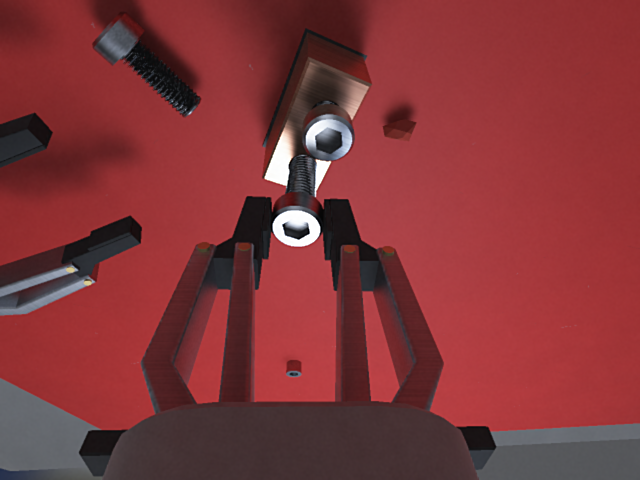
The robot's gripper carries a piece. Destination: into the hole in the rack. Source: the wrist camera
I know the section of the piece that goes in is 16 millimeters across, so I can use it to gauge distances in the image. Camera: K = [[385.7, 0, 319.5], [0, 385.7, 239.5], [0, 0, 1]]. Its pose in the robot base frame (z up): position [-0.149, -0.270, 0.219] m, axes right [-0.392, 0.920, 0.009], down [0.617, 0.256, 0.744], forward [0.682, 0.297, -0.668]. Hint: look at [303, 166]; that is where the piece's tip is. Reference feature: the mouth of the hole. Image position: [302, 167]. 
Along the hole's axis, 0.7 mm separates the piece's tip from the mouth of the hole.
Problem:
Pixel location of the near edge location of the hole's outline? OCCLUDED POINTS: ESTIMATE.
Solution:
[302, 154]

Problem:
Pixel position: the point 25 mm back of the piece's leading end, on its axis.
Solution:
[300, 192]

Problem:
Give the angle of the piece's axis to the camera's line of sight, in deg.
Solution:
32

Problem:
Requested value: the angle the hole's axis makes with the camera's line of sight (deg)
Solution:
33

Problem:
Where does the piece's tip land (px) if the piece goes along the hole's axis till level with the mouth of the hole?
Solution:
[303, 165]

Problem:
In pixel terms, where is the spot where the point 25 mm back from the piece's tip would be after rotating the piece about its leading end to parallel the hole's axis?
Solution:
[304, 193]

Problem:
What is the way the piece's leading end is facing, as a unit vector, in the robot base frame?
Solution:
[0.07, 0.07, -0.99]

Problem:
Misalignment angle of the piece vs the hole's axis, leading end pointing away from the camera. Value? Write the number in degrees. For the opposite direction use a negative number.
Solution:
1

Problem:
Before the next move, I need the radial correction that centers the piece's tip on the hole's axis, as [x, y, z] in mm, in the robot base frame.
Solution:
[1.1, -0.1, 0.1]

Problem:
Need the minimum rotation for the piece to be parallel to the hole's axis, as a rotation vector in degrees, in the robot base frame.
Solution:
[-4, 0, 0]

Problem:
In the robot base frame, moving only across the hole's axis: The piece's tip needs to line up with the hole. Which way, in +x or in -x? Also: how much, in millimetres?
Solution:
1.1 mm +x
